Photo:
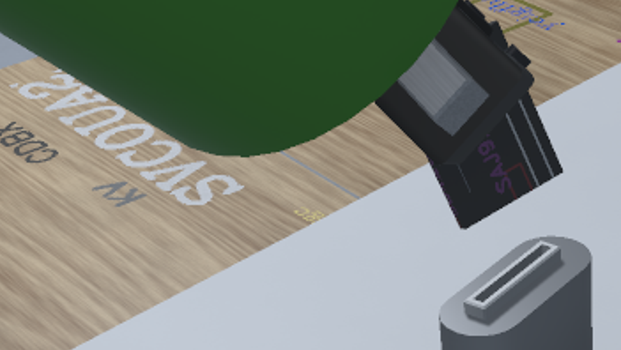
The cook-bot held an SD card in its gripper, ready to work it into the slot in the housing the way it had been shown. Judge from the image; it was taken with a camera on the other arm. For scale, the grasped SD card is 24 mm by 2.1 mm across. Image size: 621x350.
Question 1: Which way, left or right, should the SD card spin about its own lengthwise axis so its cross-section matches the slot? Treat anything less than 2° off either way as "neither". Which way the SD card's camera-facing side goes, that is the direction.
Right
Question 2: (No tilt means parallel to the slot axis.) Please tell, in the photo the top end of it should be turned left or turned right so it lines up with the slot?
right
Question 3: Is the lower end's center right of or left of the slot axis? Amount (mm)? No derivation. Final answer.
0.5 mm right
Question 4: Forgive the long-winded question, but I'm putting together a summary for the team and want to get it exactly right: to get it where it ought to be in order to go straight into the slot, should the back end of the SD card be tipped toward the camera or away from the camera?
Toward
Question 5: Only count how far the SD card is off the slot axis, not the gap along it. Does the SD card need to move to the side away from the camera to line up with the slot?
No
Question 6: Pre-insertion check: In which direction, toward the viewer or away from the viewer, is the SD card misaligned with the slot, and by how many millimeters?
Away from the viewer, 1.1 mm
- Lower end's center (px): [512, 200]
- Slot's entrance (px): [513, 272]
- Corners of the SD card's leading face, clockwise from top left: [460, 229], [558, 172], [563, 172], [465, 230]
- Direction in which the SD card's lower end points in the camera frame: [0.39, 0.84, 0.36]
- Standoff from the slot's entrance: 15.7 mm
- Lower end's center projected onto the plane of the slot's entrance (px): [515, 269]
